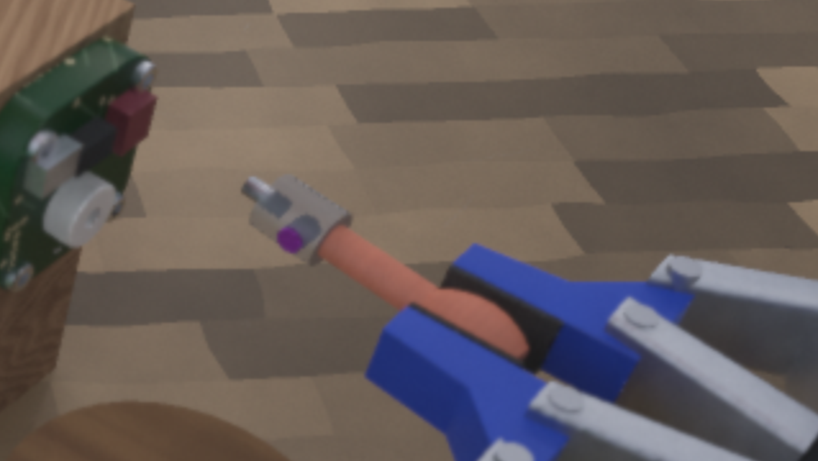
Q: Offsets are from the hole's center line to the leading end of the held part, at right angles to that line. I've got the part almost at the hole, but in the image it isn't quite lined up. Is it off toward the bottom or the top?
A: top
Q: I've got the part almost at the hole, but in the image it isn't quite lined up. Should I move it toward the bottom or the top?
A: bottom
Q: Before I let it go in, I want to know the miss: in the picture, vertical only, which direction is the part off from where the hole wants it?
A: Up
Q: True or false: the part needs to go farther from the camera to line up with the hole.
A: False
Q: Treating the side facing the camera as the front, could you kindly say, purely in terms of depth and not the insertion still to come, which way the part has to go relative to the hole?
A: Toward the front
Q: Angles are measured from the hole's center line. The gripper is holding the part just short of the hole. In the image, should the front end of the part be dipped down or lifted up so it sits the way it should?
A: down
